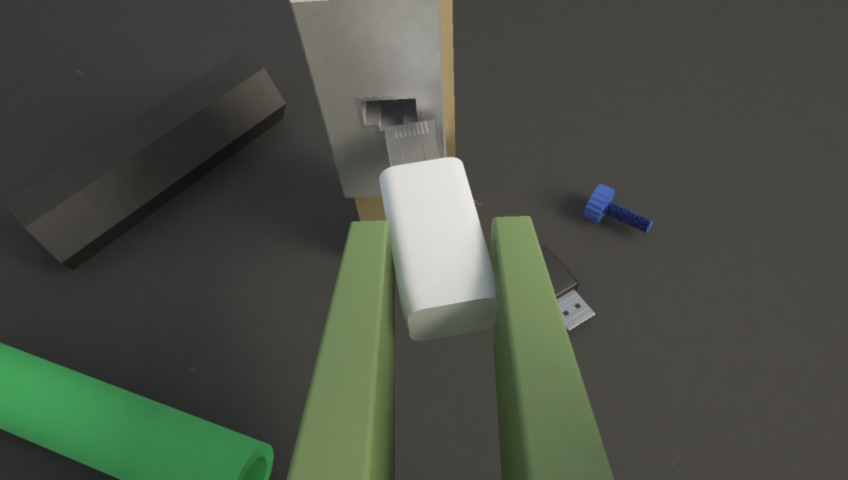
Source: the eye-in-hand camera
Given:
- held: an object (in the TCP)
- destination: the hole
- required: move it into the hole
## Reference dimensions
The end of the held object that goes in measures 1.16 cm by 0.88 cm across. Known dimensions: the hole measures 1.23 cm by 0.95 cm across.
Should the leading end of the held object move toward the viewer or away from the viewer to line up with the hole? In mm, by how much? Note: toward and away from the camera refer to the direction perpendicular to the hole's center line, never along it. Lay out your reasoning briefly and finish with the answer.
Tip at (410, 133), hole at (389, 111)
Gap along the axis ≈ 2.1 mm
Pushed straight in, it lands at (410, 126)
Its miss has a component of 14.0 px away from the viewer
Scale that way ≈ 3.19 px/mm
Offset = 14.0 / 3.19 = 4.4 mm
Answer: 4.4 mm toward

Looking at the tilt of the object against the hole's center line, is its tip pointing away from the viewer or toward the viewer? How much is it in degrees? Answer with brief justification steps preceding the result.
If it were straight, the object would be seen about 46° from end-on
It's seen about 45° from end-on
Its rear end leans 46 - 45 = 1° toward the viewer, so its tip points away from the viewer
Answer: 1 degree away

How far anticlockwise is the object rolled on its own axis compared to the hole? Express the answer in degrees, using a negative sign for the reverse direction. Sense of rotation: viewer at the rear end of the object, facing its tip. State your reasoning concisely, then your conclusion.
Across its tip, its midline runs from (385, 137) to (435, 129)
Matched to the hole, that would run from (385, 137) to (435, 128)
So it's rolled about 1° clockwise
Answer: -1

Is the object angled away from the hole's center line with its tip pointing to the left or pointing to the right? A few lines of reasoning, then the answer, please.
Tip at (410, 133)
30 mm back along its center line: (434, 238)
If it were straight, that would be at (409, 241)
The difference has a component of 24.7 px to the right
At about 4.96 px/mm, that's 24.7 / 4.96 = 5.0 mm
Its rear end leans asin(5.0 / 30) = 10° that way, so its tip points to the left
Answer: Left

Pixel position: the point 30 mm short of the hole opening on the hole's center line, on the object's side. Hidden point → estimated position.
(385, 219)

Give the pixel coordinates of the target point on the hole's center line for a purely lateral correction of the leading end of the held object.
(389, 118)
